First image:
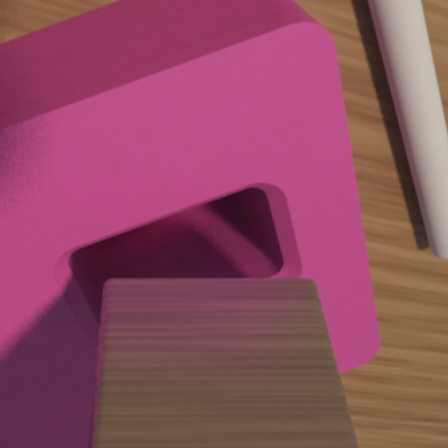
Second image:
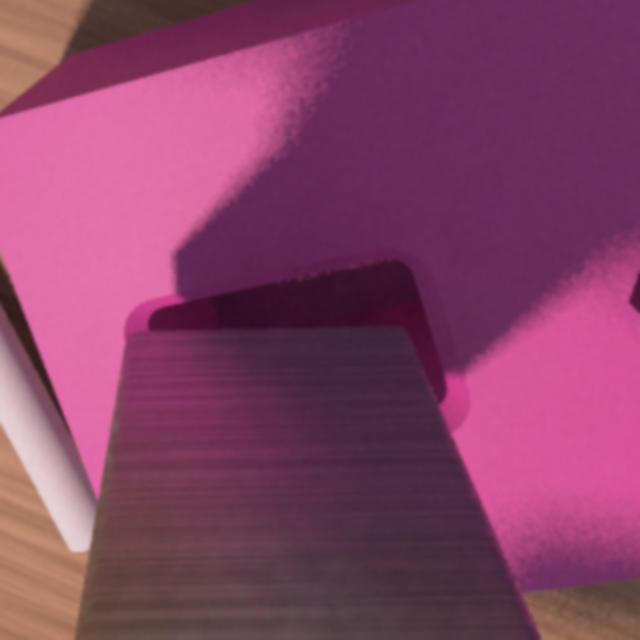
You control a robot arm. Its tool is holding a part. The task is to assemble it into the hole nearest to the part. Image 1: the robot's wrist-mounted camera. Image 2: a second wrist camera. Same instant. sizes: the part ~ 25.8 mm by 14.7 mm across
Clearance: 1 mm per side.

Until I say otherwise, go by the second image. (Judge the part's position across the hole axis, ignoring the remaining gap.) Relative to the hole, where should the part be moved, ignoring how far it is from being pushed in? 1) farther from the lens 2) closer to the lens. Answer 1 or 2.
1

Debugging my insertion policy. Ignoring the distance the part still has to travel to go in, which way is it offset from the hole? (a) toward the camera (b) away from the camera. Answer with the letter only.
a

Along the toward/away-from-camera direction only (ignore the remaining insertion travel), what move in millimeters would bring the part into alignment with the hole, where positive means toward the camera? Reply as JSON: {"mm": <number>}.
{"mm": -1}

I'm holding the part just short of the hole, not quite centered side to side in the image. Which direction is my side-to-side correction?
Rightward.

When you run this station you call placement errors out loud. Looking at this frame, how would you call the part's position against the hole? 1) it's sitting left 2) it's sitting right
1

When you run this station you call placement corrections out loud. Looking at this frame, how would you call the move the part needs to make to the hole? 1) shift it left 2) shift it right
2

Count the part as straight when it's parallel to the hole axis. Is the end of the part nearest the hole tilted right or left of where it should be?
left

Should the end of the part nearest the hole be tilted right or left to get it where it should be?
right

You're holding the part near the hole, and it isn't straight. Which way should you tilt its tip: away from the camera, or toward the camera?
toward

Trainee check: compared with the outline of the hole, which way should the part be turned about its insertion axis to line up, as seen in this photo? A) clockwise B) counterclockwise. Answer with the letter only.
B
